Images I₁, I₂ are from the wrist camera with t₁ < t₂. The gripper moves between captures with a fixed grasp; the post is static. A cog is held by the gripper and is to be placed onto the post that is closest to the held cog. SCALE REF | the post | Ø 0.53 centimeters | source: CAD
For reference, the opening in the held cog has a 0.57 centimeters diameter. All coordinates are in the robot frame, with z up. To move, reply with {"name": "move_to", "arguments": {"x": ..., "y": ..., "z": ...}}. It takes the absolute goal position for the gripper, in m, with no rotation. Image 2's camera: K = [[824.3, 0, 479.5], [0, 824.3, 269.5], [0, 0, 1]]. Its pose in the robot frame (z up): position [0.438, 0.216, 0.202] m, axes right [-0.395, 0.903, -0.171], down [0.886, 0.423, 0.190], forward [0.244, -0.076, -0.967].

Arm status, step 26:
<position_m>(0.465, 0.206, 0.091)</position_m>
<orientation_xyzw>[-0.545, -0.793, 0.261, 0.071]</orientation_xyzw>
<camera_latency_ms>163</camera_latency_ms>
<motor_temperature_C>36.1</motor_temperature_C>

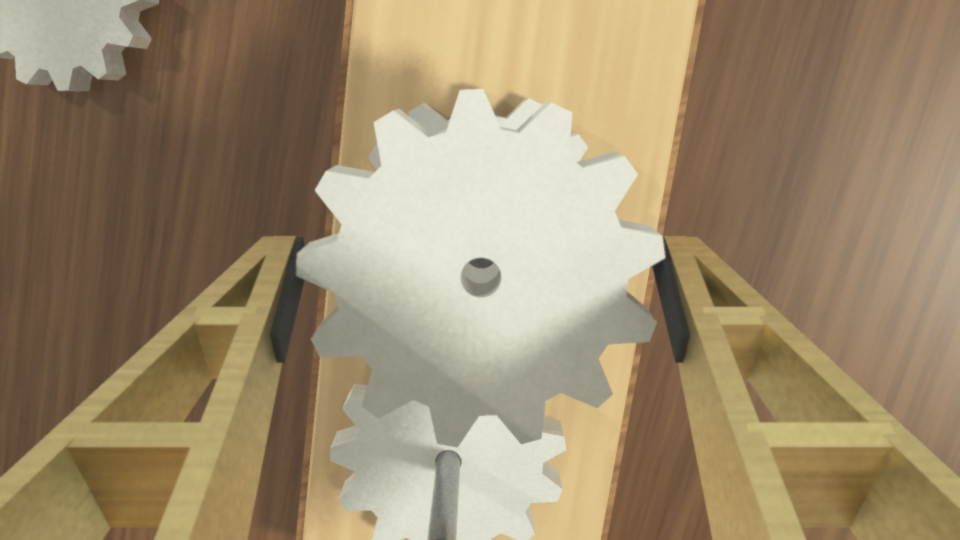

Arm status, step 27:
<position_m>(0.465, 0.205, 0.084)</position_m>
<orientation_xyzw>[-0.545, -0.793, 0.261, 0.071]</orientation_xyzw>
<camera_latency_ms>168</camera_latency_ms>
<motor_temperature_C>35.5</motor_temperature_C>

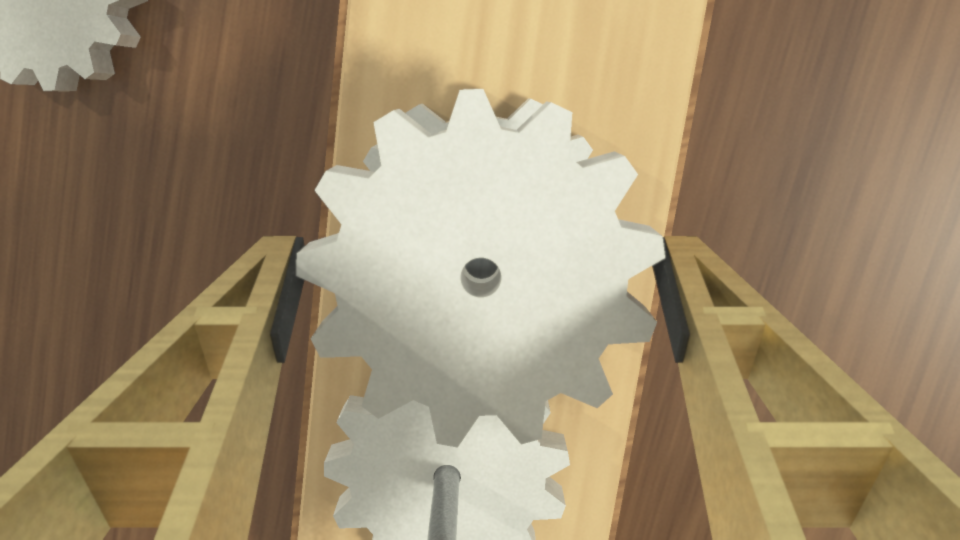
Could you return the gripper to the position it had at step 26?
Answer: {"name": "move_to", "arguments": {"x": 0.465, "y": 0.206, "z": 0.091}}
